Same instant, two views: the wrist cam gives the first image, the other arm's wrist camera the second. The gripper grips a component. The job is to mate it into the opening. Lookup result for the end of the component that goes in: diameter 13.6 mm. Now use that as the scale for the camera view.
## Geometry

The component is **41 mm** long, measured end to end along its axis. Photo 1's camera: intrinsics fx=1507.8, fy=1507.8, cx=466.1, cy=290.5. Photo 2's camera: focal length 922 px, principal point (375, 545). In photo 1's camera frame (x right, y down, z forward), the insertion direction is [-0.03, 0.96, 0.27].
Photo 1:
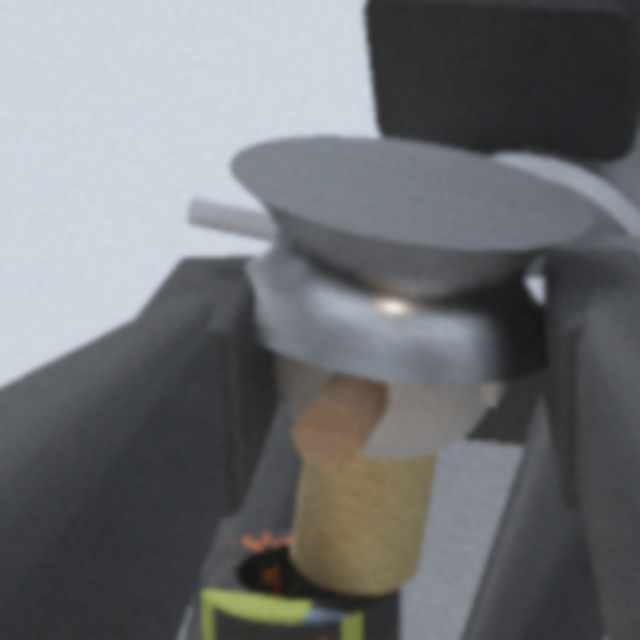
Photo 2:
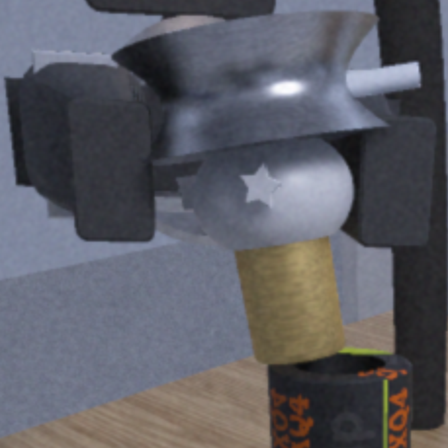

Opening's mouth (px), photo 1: (300, 570)
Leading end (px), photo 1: (354, 561)
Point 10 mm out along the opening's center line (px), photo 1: (300, 483)
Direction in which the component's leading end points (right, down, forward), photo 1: [-0.16, 0.93, 0.33]
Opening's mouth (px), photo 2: (339, 363)
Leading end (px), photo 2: (300, 354)
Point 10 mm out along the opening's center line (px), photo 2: (338, 295)
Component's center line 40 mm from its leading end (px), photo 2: (248, 53)
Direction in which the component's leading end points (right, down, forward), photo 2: [0.14, 0.92, 0.37]
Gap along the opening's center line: 1.5 mm
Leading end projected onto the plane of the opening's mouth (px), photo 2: (301, 364)
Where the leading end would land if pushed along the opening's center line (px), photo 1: (354, 574)

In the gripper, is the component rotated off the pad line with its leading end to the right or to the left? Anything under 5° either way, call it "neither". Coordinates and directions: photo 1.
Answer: Left

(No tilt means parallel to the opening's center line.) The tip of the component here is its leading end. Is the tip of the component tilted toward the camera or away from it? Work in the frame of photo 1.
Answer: away

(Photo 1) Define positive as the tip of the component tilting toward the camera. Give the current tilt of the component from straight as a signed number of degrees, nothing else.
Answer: -4.6

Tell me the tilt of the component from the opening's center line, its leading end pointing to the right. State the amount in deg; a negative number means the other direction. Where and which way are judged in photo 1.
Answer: -7.2

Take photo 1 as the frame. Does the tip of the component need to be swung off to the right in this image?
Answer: Yes.
